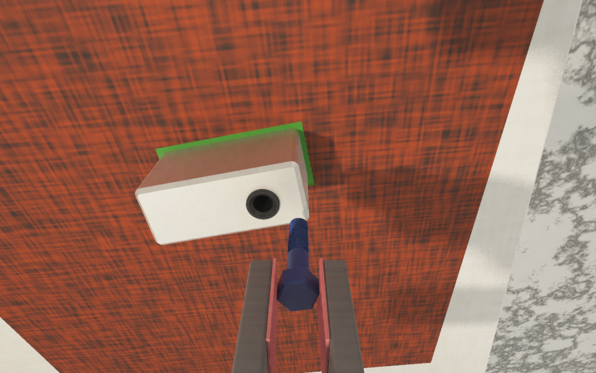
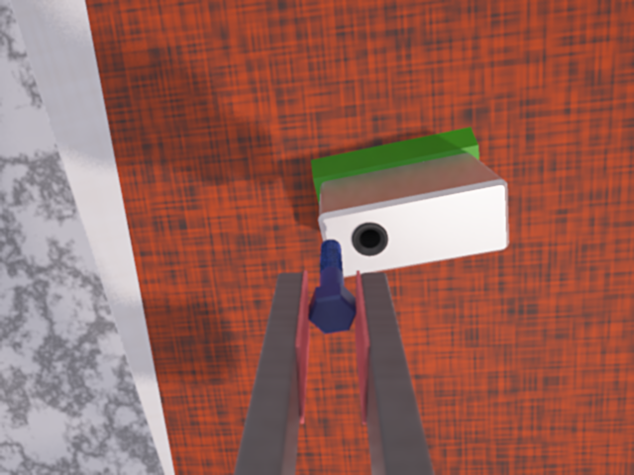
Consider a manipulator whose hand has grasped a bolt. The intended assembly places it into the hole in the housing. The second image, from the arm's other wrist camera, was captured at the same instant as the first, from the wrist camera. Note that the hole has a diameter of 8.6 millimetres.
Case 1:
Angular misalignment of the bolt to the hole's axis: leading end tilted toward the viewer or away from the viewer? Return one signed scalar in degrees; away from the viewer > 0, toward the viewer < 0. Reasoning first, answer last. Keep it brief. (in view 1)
Leading end at (298, 225)
30 mm back along its center line: (297, 273)
If it were straight, that would be at (298, 274)
The difference has a component of 0.8 px toward the viewer
At about 2.29 px/mm, that's 0.8 / 2.29 = 0.3 mm
Its rear end leans asin(0.3 / 30) = 1° that way, so its leading end points away from the viewer
Answer: 1

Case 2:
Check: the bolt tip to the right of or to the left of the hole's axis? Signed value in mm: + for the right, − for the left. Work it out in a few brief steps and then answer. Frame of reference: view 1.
Leading end at (298, 225), hole at (262, 205)
Gap along the axis ≈ 11.3 mm
Pushed straight in, it lands at (298, 211)
Its miss has a component of 36.2 px to the right
Scale that way ≈ 2.31 px/mm
Offset = 36.2 / 2.31 = 15.7 mm
Answer: 15.7

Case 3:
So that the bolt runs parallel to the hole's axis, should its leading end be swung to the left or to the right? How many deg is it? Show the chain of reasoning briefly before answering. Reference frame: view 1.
Leading end at (298, 225)
30 mm back along its center line: (297, 273)
If it were straight, that would be at (298, 274)
The difference has a component of 0.9 px to the left
At about 2.91 px/mm, that's 0.9 / 2.91 = 0.3 mm
Its rear end leans asin(0.3 / 30) = 1° that way, so its leading end points to the right
Answer: 1° left

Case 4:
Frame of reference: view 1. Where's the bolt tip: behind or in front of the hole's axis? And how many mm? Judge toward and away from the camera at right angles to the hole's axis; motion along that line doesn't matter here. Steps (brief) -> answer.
View 1: leading end at (298, 225), hole at (262, 205)
View 2: leading end at (330, 247), hole at (370, 240)
Let g be the gap along the axis, d the offset away from view 1's camera, and s the offset to the right in view 1
s ≈ 15.7 mm
In view 1 it looks 5.7 mm out along the axis: 0.52 g + 0.85 d - 0.08 s = 5.7
In view 2 it looks -0.3 mm out along the axis: 0.44 g - 0.86 d - 0.26 s = -0.3
Solving: g = 11.2 mm, d = 1.3 mm
Answer: 1.3 mm behind
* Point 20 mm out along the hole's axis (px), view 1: (258, 232)
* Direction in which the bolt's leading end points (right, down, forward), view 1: [0.01, -0.46, 0.89]
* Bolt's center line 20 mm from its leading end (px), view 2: (331, 275)
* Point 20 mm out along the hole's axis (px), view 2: (375, 265)
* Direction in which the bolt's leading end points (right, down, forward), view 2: [0.02, -0.44, 0.90]
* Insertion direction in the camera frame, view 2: [0.03, -0.43, 0.90]
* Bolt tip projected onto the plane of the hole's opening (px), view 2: (330, 235)
